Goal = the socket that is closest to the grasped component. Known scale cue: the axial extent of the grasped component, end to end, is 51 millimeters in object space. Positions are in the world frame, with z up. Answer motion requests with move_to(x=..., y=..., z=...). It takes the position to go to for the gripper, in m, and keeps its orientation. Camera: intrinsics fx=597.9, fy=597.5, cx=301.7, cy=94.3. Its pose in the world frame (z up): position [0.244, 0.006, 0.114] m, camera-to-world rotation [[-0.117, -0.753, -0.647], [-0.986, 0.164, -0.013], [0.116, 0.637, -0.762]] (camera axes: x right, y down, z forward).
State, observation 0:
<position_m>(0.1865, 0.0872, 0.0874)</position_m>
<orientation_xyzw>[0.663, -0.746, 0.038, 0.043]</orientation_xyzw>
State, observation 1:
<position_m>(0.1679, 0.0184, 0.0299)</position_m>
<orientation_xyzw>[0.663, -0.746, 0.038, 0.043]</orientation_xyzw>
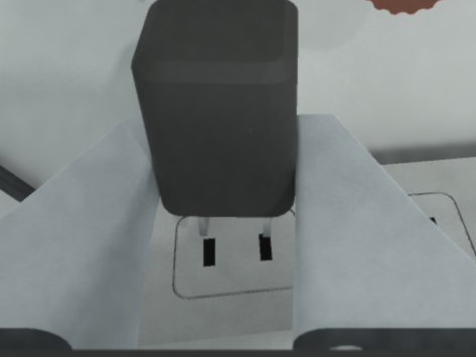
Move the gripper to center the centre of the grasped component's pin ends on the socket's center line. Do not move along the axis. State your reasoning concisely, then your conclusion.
Now at (0.1679, 0.0184, 0.0299)
Move by (0.0001, 0.0007, -0.0049)
x: 0.1679 + 0.0001 = 0.1680
y: 0.0184 + 0.0007 = 0.0191
z: 0.0299 - 0.0049 = 0.0250
Final answer: move_to(x=0.1680, y=0.0191, z=0.0250)
